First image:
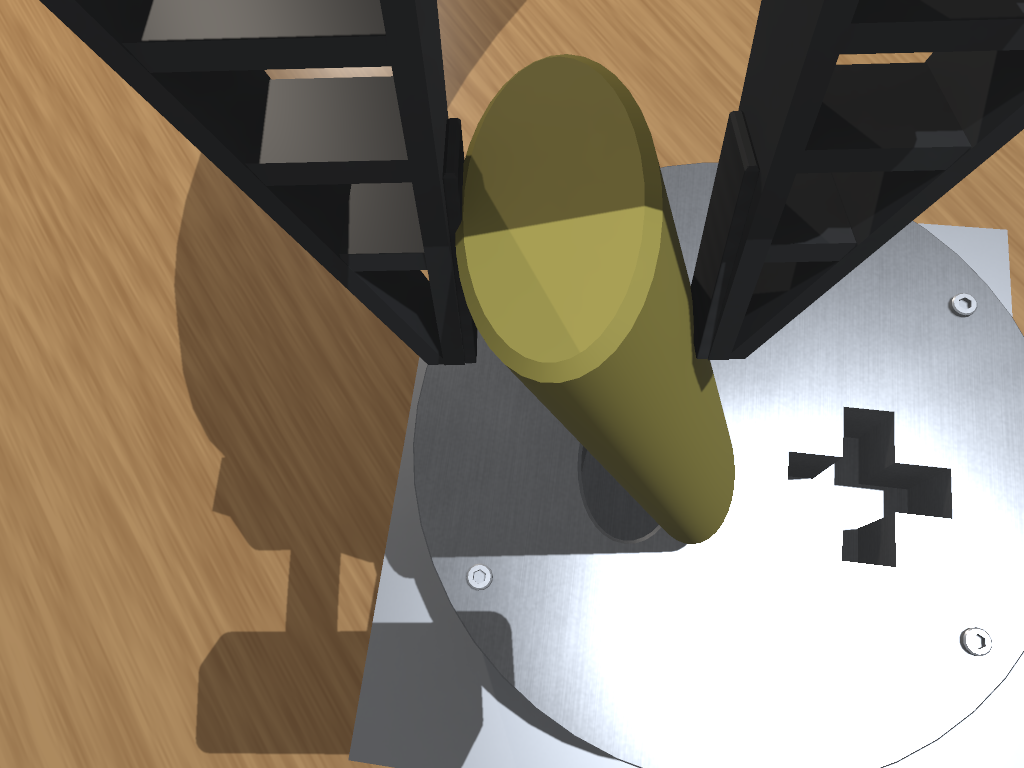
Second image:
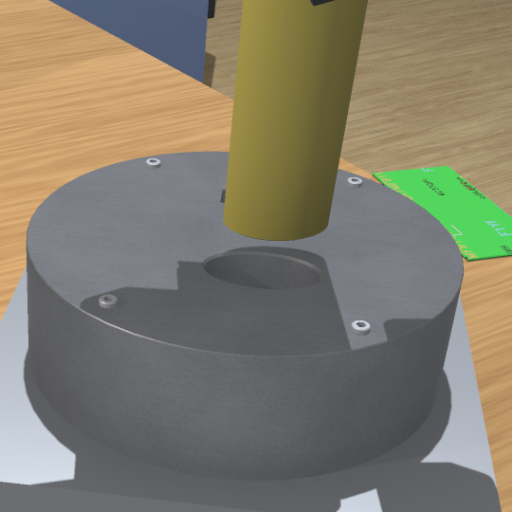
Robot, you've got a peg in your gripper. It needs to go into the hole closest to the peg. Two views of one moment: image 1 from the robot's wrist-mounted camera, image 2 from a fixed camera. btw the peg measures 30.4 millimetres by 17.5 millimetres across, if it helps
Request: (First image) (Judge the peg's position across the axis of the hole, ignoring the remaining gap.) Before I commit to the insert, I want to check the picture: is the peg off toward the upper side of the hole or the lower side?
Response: It's off toward the lower side in the picture.
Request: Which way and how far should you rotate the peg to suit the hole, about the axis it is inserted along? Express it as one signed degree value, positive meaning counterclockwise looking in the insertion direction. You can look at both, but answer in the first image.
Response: -8°
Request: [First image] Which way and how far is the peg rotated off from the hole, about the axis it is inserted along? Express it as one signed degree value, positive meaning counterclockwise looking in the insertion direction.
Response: +8°
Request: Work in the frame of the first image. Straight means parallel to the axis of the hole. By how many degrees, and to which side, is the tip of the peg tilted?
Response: 13° to the right
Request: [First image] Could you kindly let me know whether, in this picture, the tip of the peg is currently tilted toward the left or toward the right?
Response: The tip is tilted toward the right.
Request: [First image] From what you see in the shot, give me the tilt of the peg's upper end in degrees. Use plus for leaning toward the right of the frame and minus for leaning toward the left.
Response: -13°
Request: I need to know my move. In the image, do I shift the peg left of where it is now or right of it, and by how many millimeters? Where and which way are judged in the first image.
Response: Left of it, 9.8 mm
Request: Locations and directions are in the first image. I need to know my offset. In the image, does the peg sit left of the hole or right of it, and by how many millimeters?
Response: Right of it, 9.8 mm
